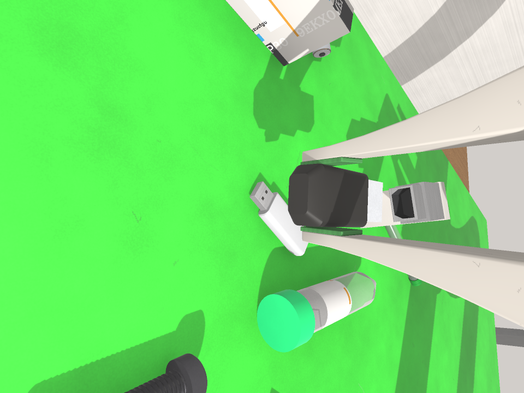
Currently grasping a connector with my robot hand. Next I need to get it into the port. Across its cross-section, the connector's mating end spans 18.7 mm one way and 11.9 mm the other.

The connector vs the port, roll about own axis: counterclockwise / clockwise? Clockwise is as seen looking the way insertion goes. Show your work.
Across its tip, its midline runs from [370, 221] to [371, 182]
Matched to the port, that would run from [372, 221] to [368, 183]
So it's rolled about 9° clockwise
Answer: clockwise
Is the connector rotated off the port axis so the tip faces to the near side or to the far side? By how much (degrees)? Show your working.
Tip at [370, 202]
50 mm back along its center line: [306, 194]
If it were straight, that would be at [312, 203]
The difference has a component of 5.6 px to the far side
At about 2.2 px/mm, that's 5.6 / 2.2 = 2.5 mm
Its rear end leans asin(2.5 / 50) = 3° that way, so its tip points to the near side
Answer: near side, 3 degrees
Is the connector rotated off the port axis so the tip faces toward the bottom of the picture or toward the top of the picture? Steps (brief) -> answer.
Tip at [370, 202]
50 mm back along its center line: [306, 194]
If it were straight, that would be at [312, 203]
The difference has a component of 9.1 px toward the top of the picture
At about 2.64 px/mm, that's 9.1 / 2.64 = 3.4 mm
Its rear end leans asin(3.4 / 50) = 4° that way, so its tip points toward the bottom of the picture
Answer: down
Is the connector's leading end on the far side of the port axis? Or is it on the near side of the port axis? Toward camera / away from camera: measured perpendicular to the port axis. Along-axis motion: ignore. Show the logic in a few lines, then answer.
Tip at [370, 202], port at [402, 203]
Gap along the axis ≈ 64.5 mm
Pushed straight in, it lands at [416, 201]
Its miss has a component of 14.3 px to the near side
Scale that way ≈ 1.63 px/mm
Offset = 14.3 / 1.63 = 8.8 mm
Answer: near side
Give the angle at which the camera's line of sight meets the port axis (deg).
20 degrees
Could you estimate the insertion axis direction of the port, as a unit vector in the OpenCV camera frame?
[0.67, 0.00, 0.74]
